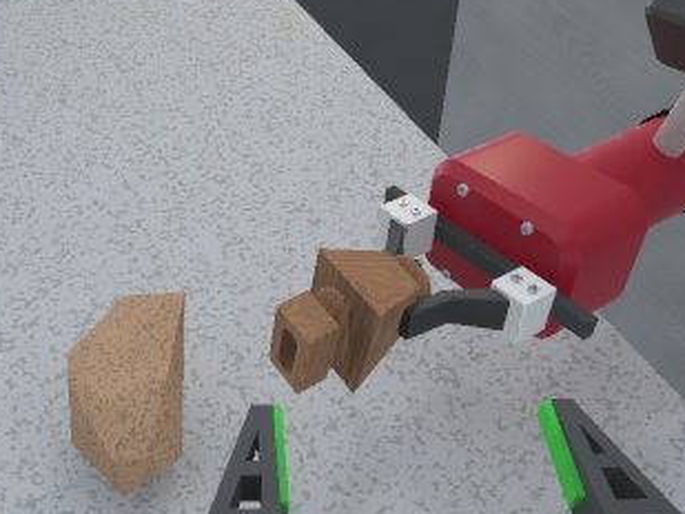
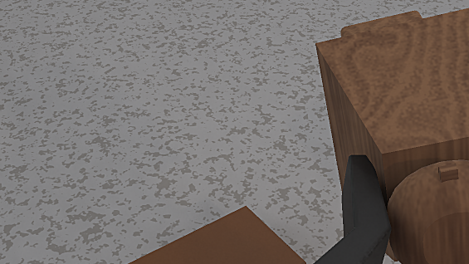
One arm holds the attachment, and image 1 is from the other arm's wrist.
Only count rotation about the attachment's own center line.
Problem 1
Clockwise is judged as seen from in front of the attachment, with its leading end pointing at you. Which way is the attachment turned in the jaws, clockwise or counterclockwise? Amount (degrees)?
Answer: clockwise, 14°
